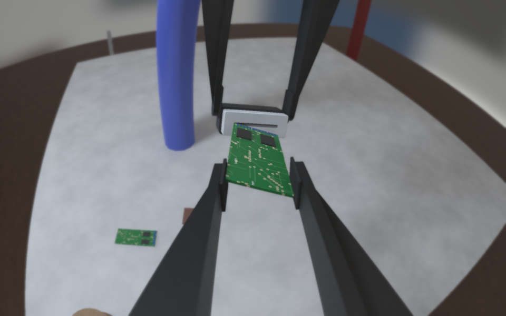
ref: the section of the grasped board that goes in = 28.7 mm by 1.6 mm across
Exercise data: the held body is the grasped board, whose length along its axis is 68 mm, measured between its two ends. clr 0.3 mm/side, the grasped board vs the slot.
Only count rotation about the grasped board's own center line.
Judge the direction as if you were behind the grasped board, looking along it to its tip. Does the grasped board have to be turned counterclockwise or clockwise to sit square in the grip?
Counterclockwise
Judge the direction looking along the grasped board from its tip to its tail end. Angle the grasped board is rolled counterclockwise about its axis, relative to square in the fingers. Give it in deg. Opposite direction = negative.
17.9
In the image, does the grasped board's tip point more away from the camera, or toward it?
Away
